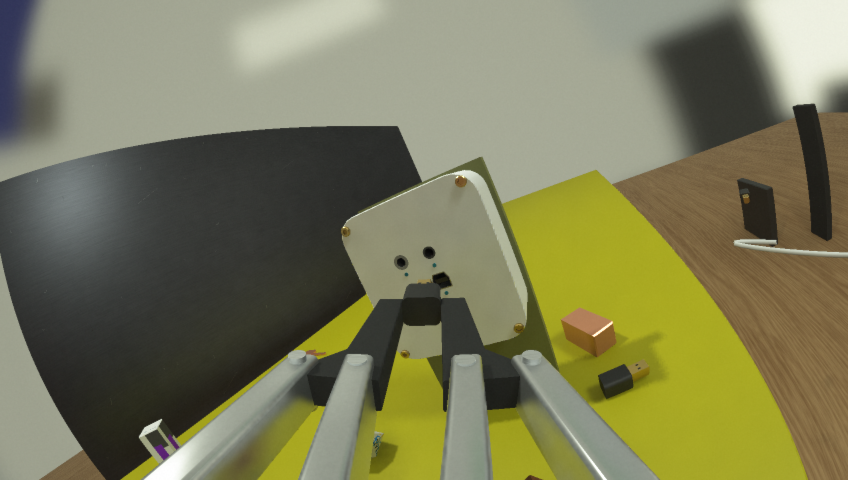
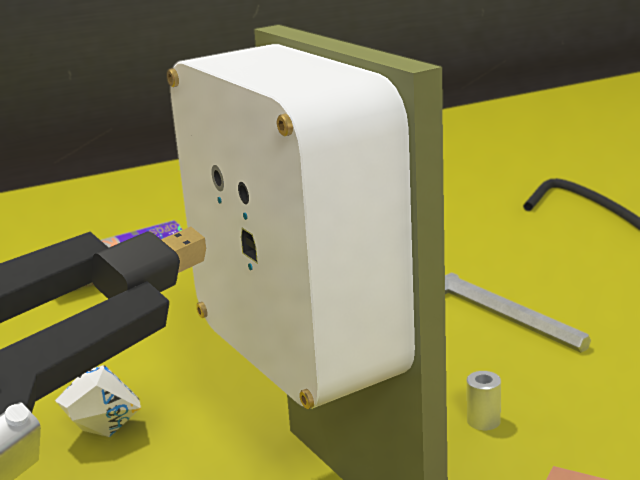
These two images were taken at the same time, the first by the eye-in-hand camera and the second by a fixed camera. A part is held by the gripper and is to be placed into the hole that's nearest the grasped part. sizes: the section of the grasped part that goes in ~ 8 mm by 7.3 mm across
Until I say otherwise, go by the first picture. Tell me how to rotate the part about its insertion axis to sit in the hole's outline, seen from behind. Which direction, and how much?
Counterclockwise, 22 degrees
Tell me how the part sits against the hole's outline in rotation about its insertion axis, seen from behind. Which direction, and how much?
Clockwise, 22 degrees
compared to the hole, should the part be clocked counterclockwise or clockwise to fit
counterclockwise
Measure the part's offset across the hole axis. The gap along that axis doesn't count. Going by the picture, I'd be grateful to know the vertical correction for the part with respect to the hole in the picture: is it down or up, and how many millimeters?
Down, 2 mm
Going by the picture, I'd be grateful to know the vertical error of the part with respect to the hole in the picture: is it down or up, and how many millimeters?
Up, 2 mm
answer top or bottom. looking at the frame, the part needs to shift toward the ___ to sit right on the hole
bottom
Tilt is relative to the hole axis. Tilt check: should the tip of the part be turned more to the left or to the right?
right
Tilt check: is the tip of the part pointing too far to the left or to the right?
left
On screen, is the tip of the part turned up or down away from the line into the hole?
down
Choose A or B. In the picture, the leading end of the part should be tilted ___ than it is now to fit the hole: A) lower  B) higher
B
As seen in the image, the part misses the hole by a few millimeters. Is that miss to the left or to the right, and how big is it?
To the left, 4 mm
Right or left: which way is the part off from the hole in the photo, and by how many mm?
Left, 4 mm
